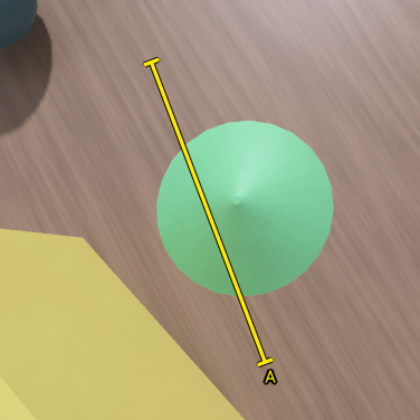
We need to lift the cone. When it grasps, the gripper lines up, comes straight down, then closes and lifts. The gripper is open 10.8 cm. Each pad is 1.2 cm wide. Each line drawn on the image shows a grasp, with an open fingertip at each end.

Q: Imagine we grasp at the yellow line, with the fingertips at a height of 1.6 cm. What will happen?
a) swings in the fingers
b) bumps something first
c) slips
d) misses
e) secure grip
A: d
